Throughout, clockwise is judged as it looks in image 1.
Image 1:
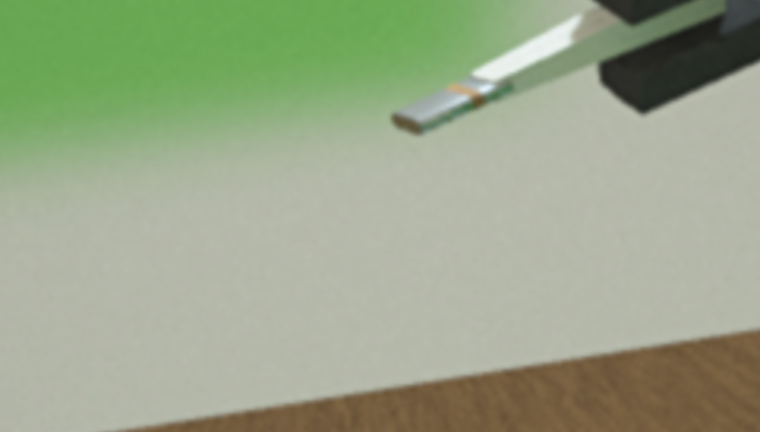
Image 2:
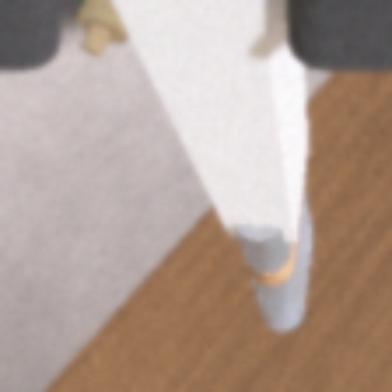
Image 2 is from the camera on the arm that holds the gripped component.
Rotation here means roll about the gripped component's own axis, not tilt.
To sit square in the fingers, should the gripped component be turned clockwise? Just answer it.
yes
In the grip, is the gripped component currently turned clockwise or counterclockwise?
counterclockwise
